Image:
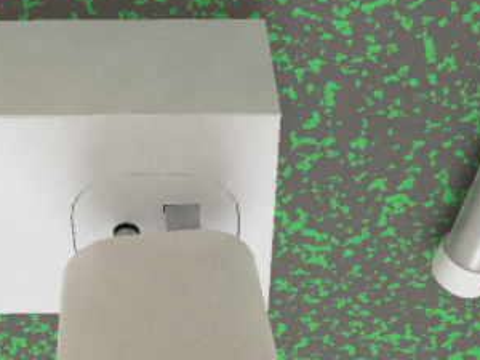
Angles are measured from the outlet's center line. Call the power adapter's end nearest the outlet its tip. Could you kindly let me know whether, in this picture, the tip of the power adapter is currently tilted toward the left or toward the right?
The tip is tilted toward the left.

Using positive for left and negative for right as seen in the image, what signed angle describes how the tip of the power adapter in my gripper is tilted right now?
5°

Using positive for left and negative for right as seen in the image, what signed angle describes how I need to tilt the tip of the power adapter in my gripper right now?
-5°

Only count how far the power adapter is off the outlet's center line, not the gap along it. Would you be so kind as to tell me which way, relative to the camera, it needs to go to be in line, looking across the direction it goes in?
Away from the camera

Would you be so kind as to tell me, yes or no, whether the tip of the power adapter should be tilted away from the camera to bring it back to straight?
No

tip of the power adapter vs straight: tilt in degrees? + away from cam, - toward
+4°

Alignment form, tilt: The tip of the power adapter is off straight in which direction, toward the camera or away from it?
The tip is off straight by 4° away from the camera.
